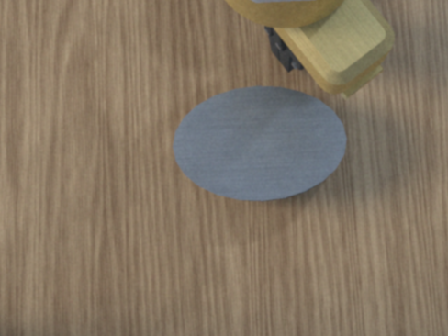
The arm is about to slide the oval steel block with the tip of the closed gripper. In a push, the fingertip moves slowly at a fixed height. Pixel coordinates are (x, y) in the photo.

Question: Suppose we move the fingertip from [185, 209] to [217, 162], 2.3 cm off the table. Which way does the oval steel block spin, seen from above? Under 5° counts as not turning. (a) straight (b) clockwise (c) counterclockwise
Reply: b
